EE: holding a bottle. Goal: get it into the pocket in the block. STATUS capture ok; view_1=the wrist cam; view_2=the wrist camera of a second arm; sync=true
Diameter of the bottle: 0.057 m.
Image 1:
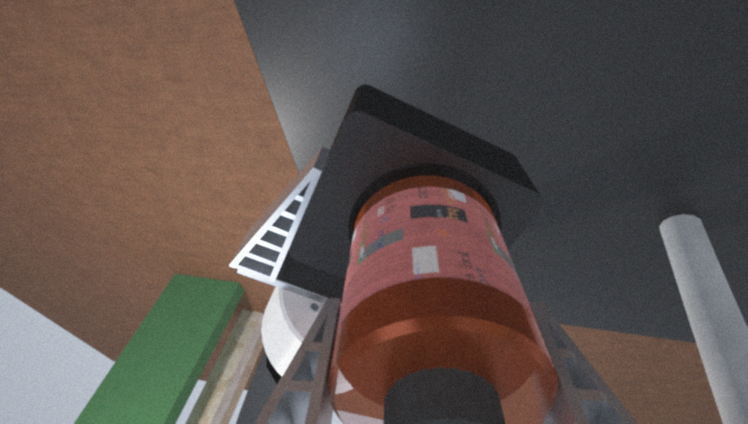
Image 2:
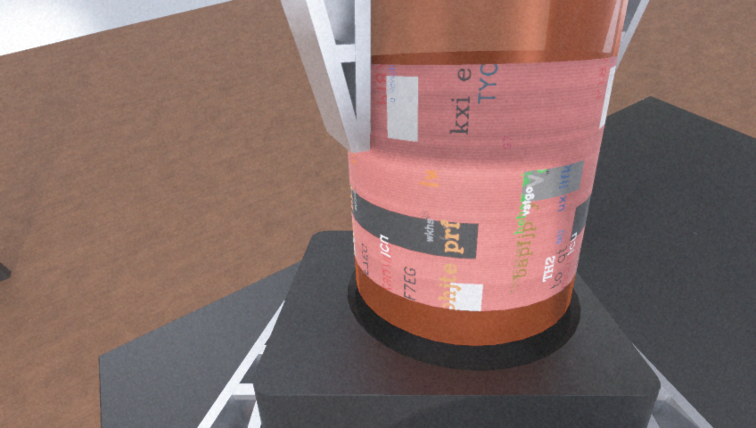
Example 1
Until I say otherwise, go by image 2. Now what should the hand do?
It's lined up and straight, so guide it straight in.
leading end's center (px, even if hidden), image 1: [423, 236]
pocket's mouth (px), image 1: [423, 233]
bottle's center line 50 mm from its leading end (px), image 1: [433, 333]
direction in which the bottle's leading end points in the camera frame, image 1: [0.04, -0.51, 0.86]
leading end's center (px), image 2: [458, 277]
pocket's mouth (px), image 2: [458, 284]
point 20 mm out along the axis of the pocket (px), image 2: [461, 220]
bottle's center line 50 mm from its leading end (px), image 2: [468, 93]
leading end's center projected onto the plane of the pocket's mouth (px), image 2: [458, 285]
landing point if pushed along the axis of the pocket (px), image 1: [423, 233]
